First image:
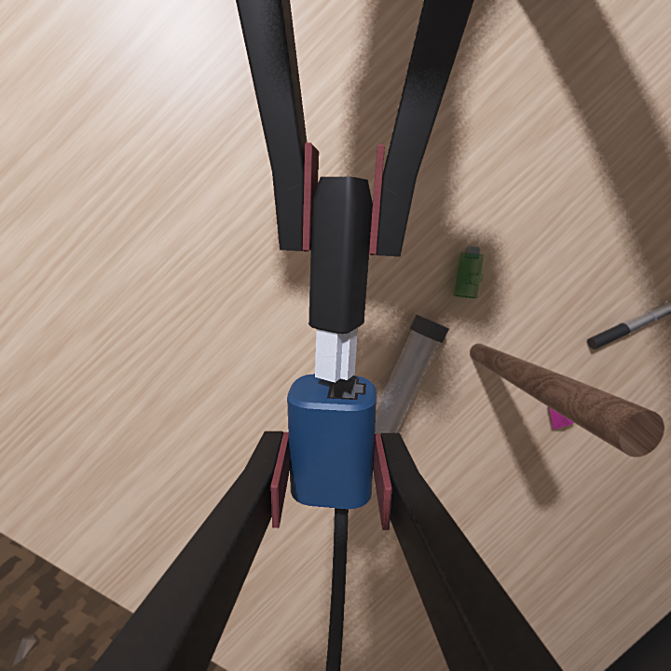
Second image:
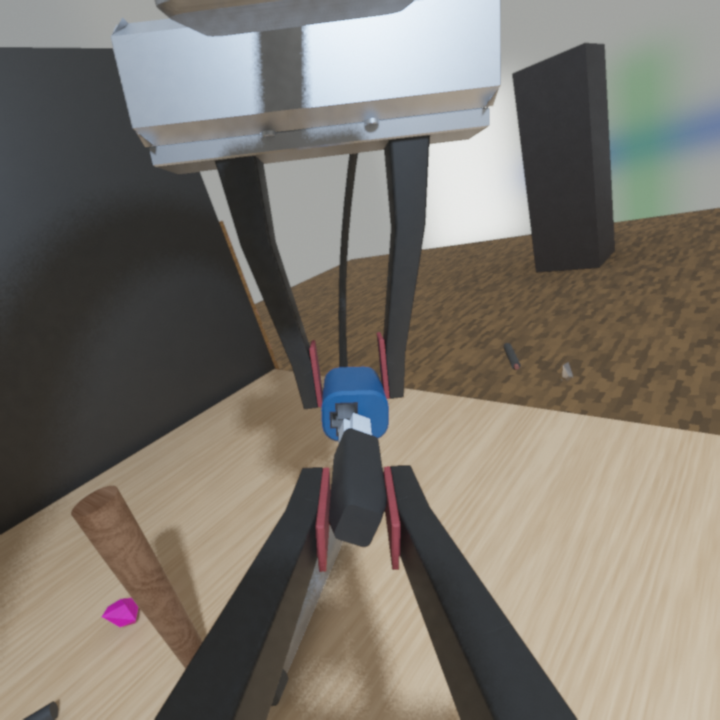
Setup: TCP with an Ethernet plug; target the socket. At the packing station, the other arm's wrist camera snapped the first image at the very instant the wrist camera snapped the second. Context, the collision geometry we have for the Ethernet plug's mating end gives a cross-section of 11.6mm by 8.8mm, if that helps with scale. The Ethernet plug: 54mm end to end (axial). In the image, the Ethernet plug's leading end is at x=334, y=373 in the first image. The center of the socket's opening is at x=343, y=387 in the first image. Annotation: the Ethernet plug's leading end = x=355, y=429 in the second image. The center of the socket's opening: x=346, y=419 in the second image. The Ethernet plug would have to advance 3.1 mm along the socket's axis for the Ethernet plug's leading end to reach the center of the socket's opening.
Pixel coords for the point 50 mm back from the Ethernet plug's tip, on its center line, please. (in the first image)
x=343, y=195

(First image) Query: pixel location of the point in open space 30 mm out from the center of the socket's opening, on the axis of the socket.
x=345, y=287

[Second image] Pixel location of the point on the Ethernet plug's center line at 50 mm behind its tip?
x=357, y=515

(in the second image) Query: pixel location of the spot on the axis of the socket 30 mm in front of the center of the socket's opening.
x=349, y=457

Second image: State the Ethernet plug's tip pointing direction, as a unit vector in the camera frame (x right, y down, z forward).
[0.00, -0.27, 0.96]

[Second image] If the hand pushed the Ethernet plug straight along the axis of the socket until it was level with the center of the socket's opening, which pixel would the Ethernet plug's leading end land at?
x=355, y=425

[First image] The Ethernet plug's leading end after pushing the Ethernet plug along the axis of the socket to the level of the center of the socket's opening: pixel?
x=334, y=383

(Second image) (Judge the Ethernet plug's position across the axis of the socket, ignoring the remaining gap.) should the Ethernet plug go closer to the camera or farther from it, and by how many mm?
closer to the camera, 2.9 mm

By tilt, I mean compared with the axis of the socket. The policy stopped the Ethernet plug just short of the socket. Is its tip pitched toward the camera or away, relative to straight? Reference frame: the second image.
Its tip is pitched toward the camera.

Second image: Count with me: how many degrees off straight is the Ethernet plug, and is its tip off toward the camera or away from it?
2 degrees, toward the camera.

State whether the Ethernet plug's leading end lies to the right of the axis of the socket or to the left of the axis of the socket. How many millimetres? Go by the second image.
right, 2.9 mm

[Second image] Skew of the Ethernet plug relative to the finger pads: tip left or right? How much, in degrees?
0°

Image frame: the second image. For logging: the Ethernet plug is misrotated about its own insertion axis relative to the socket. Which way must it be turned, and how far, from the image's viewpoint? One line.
counterclockwise 23 degrees

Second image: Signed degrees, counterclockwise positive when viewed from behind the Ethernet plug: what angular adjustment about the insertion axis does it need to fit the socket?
+23

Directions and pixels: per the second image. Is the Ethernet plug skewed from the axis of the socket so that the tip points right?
yes

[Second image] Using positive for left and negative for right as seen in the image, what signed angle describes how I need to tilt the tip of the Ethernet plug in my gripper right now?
2°
